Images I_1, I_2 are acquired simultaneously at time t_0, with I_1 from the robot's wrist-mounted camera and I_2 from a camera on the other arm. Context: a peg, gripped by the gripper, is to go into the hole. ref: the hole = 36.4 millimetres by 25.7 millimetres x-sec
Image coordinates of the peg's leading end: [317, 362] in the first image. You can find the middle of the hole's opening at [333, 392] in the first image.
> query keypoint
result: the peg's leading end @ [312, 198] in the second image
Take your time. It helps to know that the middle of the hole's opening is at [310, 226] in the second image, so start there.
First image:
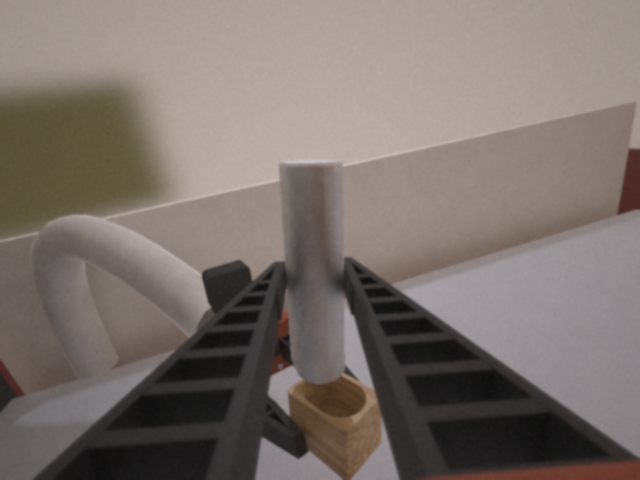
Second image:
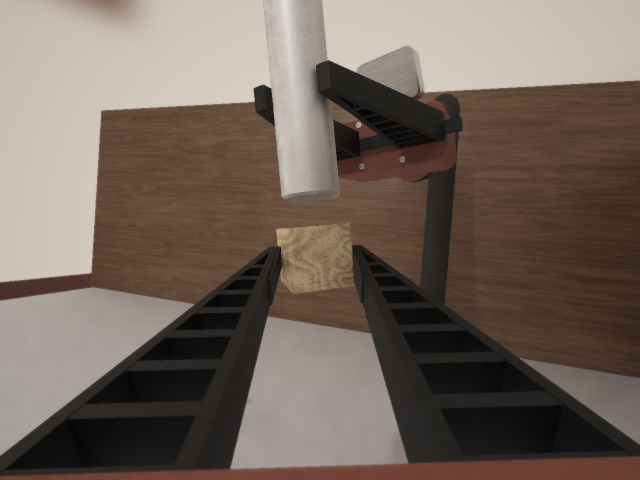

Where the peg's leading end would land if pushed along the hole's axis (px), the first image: [318, 382]
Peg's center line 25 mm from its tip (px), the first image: [315, 320]
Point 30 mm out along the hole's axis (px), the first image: [330, 342]
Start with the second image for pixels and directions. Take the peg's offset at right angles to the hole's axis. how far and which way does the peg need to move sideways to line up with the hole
2 mm left
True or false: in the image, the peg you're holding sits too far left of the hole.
False
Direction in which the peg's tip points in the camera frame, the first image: [0.03, 0.96, 0.28]
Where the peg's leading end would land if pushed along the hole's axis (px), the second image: [314, 226]
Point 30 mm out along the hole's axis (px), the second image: [305, 168]
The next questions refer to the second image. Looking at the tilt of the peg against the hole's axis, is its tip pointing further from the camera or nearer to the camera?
Nearer
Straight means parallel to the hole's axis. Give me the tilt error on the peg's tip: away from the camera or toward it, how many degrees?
Toward the camera, 2°
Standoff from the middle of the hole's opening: 13 mm
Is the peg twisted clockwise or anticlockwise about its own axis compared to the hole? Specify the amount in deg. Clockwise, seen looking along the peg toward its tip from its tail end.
28° clockwise
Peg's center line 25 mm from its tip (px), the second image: [307, 146]
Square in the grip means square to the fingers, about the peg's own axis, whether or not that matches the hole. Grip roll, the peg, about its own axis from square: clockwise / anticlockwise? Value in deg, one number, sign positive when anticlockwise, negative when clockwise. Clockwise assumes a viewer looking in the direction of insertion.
16
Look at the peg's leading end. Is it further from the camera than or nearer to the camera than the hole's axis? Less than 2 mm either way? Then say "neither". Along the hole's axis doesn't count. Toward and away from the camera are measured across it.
Nearer
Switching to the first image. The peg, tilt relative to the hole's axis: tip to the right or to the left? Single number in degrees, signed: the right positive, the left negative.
-1
